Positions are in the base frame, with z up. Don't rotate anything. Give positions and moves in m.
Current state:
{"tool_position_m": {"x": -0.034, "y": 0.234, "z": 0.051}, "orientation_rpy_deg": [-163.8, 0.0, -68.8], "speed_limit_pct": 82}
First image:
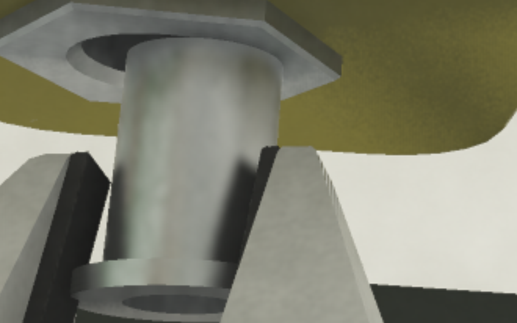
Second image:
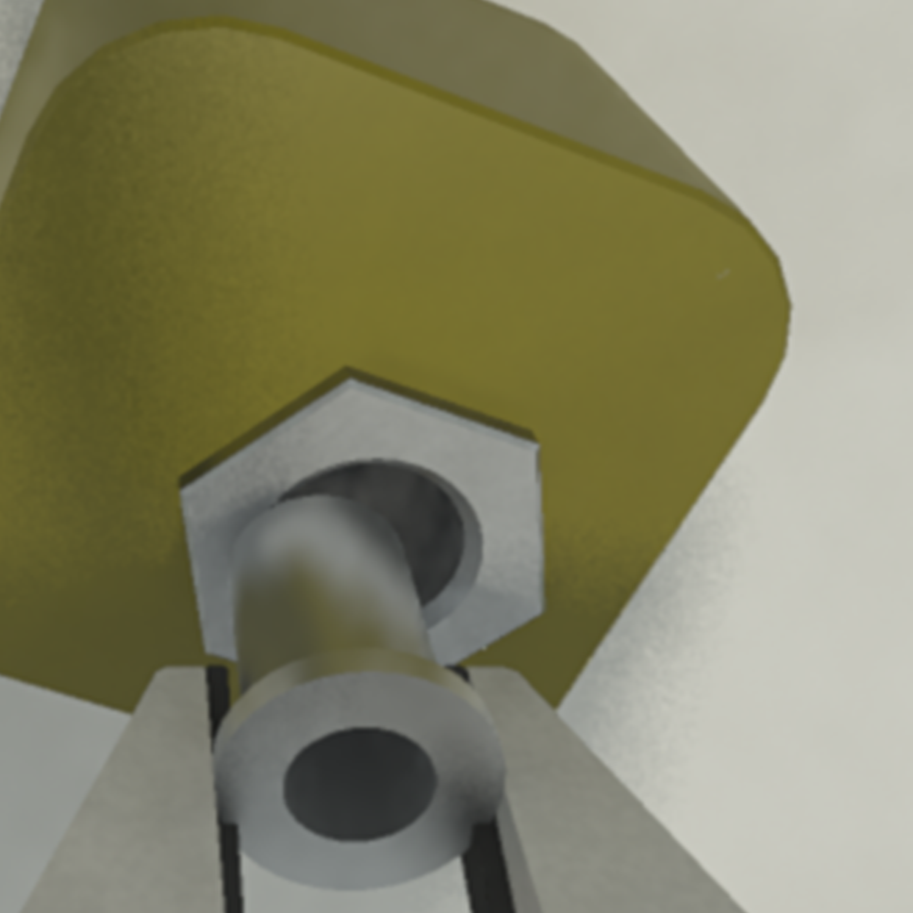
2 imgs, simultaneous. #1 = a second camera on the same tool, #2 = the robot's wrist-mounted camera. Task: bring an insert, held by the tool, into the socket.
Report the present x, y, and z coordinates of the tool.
{"x": -0.034, "y": 0.234, "z": 0.051}
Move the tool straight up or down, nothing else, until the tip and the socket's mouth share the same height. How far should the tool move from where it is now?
{"x": 0.000, "y": 0.000, "z": 0.000}
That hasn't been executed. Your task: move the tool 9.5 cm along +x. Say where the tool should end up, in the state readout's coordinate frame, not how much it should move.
{"x": 0.061, "y": 0.234, "z": 0.051}
